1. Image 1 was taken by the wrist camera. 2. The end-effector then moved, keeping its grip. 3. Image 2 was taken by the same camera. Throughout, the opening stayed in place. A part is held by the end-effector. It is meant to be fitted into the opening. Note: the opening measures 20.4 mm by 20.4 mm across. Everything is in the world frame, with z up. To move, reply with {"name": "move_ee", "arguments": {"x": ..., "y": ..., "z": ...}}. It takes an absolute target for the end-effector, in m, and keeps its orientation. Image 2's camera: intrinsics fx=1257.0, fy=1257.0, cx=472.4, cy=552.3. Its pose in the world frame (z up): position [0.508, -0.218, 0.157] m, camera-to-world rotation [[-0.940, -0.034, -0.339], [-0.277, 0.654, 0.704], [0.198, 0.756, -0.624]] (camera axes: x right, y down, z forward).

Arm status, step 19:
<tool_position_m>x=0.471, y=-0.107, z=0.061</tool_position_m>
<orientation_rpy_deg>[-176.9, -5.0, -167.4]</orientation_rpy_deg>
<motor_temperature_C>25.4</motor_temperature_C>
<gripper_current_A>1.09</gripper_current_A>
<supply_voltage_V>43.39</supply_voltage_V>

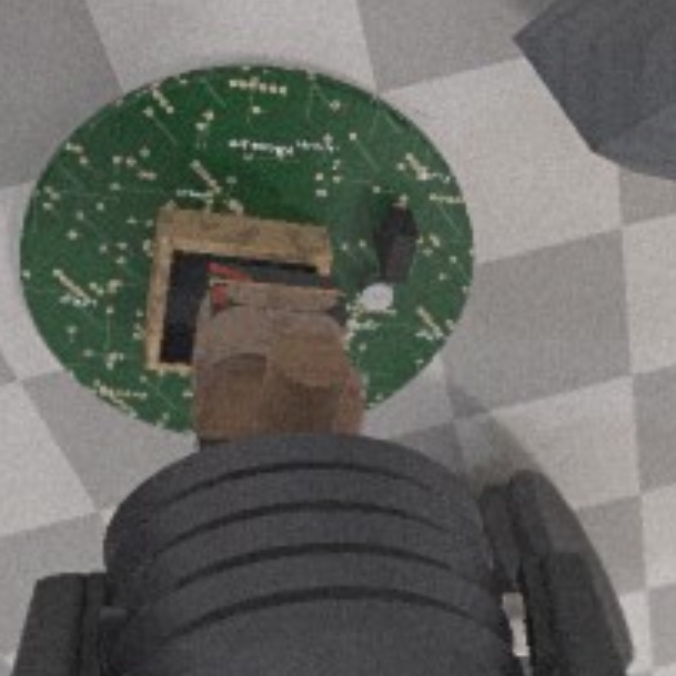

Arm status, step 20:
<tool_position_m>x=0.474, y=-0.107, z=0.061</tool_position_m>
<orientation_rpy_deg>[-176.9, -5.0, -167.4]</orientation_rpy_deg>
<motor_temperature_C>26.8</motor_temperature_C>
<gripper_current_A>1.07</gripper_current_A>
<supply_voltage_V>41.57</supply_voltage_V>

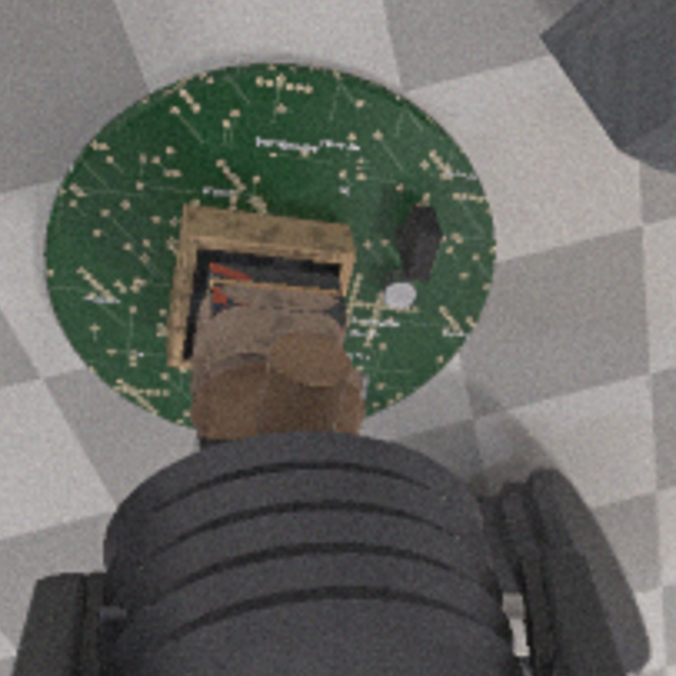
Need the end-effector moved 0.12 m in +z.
{"name": "move_ee", "arguments": {"x": 0.474, "y": -0.107, "z": 0.181}}
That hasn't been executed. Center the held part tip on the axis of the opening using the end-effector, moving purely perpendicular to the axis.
{"name": "move_ee", "arguments": {"x": 0.474, "y": -0.105, "z": 0.061}}
